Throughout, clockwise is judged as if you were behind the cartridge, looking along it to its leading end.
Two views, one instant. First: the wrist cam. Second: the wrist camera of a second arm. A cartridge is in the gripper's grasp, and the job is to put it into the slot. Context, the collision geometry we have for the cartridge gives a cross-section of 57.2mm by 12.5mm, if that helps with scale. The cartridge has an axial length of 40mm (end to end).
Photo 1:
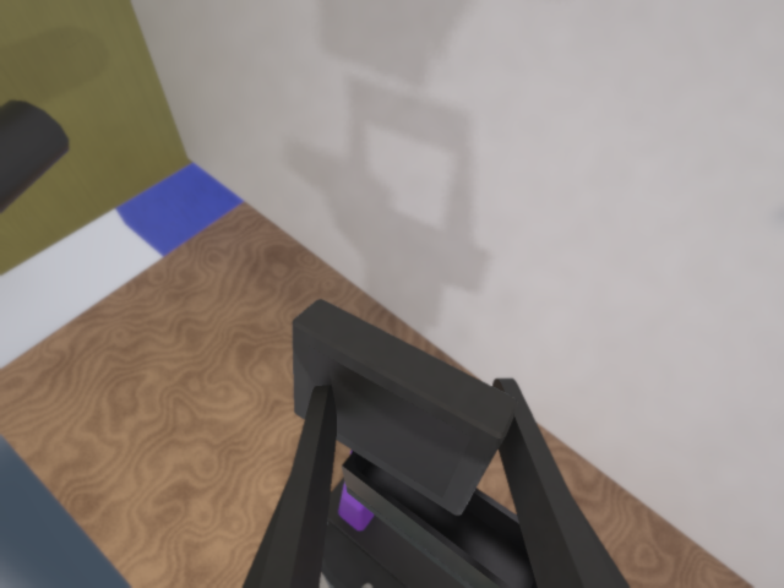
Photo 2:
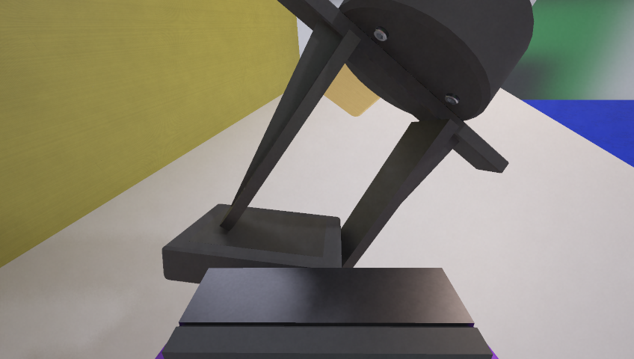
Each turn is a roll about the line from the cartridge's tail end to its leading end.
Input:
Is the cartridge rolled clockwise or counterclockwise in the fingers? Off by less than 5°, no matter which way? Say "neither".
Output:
clockwise
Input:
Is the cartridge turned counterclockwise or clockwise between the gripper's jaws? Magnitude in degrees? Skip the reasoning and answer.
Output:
31° clockwise
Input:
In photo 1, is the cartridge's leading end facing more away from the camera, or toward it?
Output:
away
